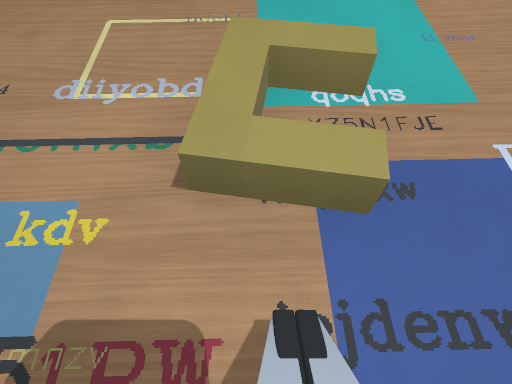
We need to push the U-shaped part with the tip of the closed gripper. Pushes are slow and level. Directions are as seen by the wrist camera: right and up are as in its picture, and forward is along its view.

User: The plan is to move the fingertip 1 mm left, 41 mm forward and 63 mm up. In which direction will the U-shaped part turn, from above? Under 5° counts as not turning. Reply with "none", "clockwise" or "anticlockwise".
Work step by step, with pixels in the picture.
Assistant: The push goes from (293, 321) to (279, 124).
In the picture, it goes mostly up.
The center of mass is at (277, 100).
The push's line passes through the center of mass.
Pushing up, through the center of mass, slides it with almost no turn.
Answer: none
